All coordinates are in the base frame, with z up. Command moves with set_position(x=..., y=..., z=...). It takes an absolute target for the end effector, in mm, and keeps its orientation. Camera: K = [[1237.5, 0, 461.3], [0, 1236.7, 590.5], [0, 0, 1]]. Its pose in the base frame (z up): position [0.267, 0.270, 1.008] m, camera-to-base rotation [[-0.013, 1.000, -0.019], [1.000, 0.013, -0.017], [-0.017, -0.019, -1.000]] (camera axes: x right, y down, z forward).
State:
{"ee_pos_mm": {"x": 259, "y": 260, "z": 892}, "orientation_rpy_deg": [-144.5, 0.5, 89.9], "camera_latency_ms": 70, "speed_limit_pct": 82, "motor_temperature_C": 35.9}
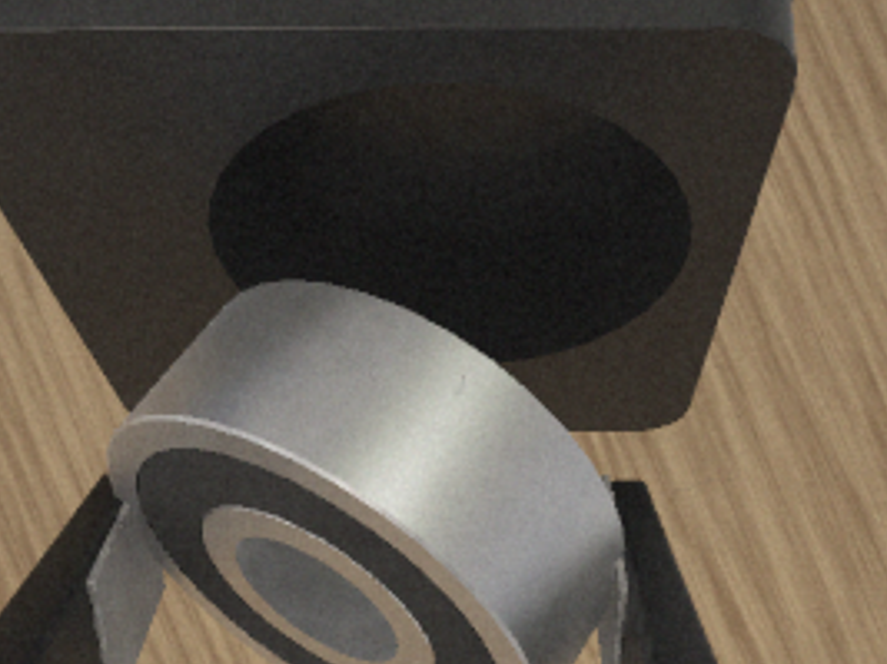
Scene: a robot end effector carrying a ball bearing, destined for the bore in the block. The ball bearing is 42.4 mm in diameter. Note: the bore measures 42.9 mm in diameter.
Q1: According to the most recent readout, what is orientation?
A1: [-144.5, 0.5, 89.9]
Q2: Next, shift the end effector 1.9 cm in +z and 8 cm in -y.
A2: set_position(x=259, y=180, z=911)
